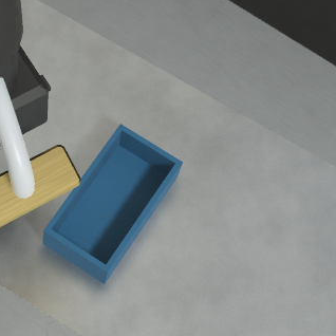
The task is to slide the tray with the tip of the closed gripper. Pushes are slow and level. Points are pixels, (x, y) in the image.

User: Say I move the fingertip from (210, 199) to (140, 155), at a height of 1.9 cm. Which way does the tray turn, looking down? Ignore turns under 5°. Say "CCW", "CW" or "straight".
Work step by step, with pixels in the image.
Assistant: In the image, it goes mostly left.
The center of mass is at (112, 204).
The push's line passes above the center of mass.
Pushing left, above the center of mass, turns it counterclockwise.
Answer: CCW
